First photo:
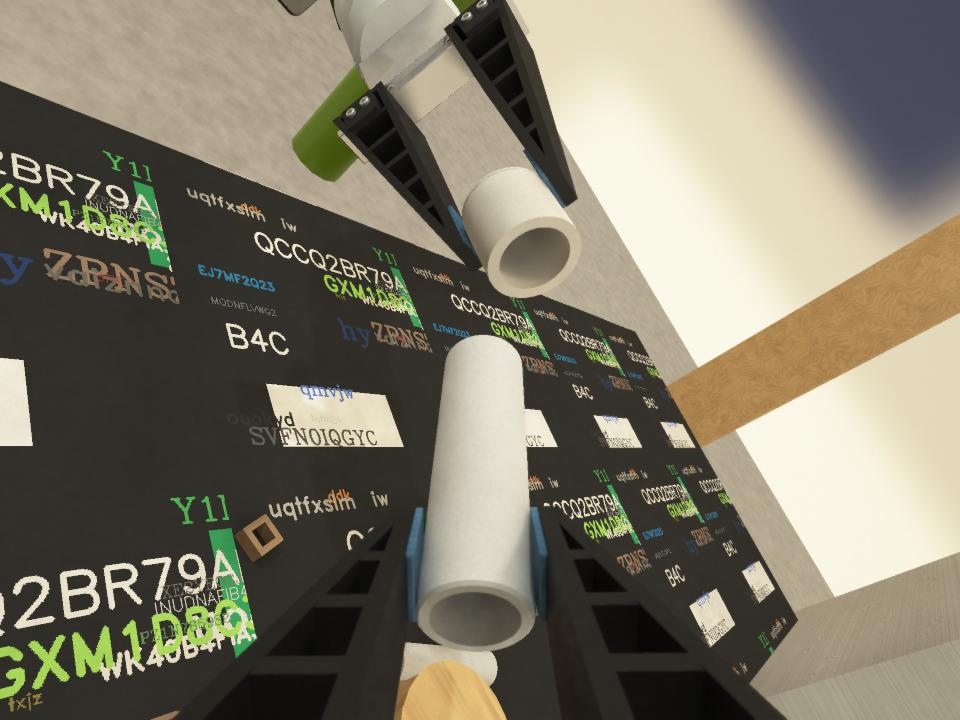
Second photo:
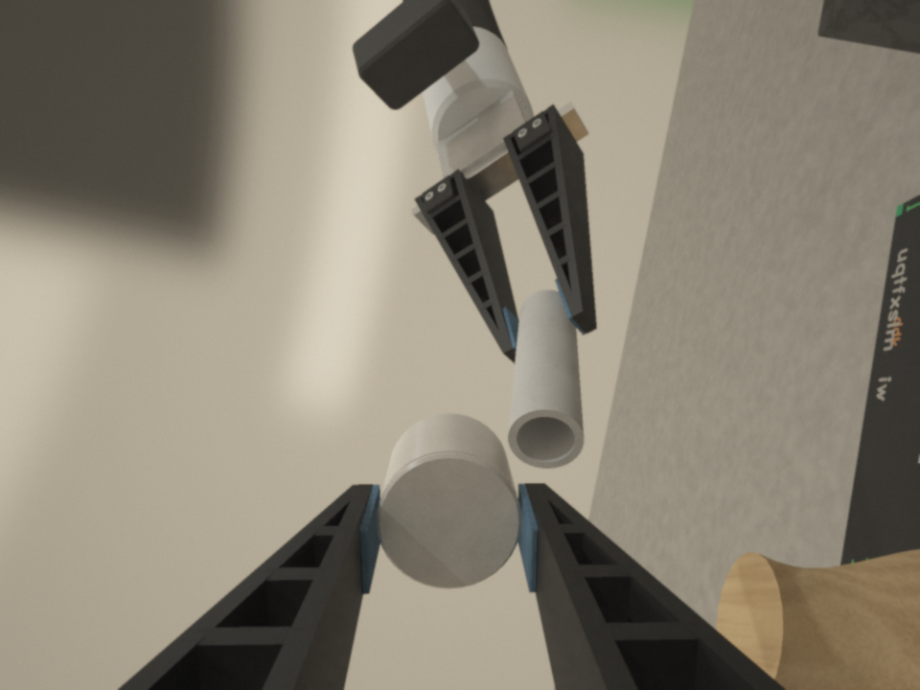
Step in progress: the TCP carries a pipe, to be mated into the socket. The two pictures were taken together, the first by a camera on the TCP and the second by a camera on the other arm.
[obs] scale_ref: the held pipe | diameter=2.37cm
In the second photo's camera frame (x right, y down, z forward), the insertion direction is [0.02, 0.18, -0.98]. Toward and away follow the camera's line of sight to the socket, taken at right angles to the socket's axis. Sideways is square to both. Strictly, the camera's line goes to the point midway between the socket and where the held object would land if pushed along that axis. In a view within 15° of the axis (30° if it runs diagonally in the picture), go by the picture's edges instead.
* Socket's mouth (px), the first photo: (535, 259)
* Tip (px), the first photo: (483, 367)
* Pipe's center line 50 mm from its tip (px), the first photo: (479, 487)
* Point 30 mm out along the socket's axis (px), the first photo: (571, 320)
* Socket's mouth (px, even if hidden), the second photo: (449, 470)
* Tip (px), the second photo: (545, 440)
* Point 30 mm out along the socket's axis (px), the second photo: (449, 434)
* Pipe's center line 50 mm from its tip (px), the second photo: (546, 356)
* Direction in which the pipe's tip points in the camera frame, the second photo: [-0.13, 0.51, -0.85]
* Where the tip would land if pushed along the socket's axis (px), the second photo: (560, 471)
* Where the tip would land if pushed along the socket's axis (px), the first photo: (460, 312)

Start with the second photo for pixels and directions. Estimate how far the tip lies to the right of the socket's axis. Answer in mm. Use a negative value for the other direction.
29.4

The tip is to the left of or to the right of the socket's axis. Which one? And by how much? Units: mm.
Right, 29.4 mm

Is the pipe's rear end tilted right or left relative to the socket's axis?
Right

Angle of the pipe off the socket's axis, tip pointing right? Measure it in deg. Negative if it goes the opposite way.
-13

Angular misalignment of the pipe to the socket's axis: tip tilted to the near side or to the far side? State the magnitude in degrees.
Far side, 18 deg

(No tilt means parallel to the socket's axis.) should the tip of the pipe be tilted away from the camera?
no

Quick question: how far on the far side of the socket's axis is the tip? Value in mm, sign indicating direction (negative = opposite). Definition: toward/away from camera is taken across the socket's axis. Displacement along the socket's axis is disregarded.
7.6

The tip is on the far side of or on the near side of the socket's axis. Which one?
Far side

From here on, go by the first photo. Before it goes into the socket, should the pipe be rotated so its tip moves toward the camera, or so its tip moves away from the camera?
It should be rotated so its tip moves toward the camera.

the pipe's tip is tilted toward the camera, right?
no

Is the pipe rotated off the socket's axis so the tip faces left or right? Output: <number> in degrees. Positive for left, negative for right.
-12

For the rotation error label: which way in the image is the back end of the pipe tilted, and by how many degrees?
Left, 12°
